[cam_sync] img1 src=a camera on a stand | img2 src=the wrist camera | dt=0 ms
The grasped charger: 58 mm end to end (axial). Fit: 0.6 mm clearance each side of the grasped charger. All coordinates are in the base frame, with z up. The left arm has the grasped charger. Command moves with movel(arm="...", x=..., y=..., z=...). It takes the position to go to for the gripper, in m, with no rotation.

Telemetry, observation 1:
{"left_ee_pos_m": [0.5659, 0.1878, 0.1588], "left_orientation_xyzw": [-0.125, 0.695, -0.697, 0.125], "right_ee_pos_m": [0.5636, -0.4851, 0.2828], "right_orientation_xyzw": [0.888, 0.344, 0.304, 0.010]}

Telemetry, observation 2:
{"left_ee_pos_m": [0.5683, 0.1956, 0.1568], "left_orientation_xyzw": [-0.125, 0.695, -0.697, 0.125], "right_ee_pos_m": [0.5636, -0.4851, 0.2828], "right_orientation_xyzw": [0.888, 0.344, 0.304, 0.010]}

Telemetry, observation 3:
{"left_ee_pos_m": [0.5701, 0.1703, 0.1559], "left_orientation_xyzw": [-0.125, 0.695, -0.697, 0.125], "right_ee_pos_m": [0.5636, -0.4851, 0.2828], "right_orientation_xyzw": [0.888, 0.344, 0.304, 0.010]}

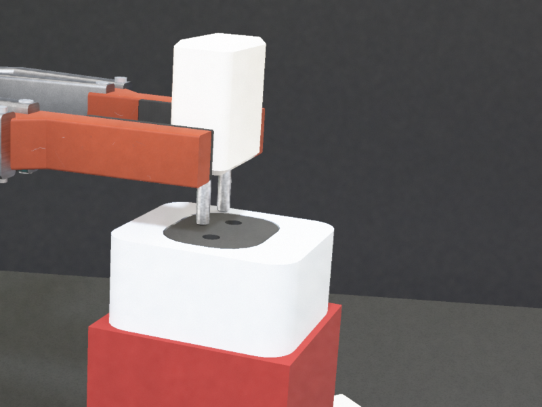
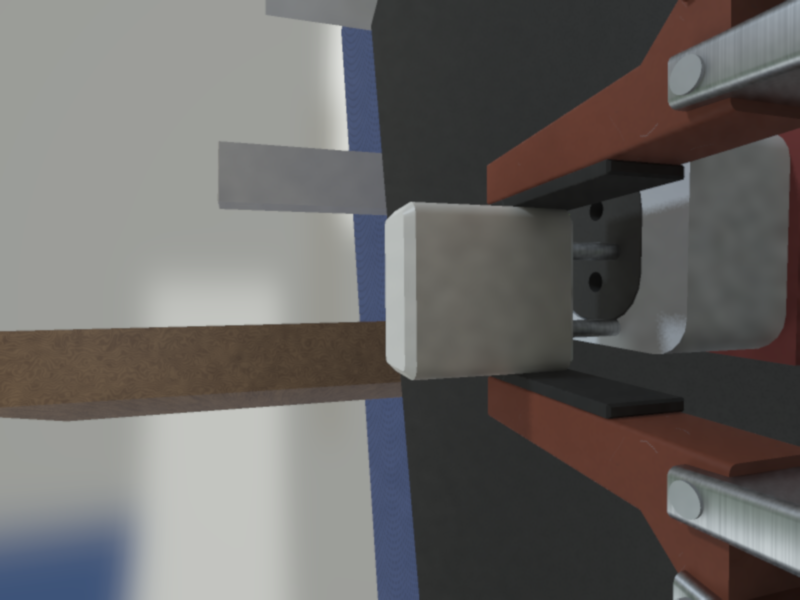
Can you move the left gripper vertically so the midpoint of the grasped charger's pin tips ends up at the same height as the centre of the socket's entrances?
movel(arm="left", x=0.5701, y=0.1703, z=0.1558)
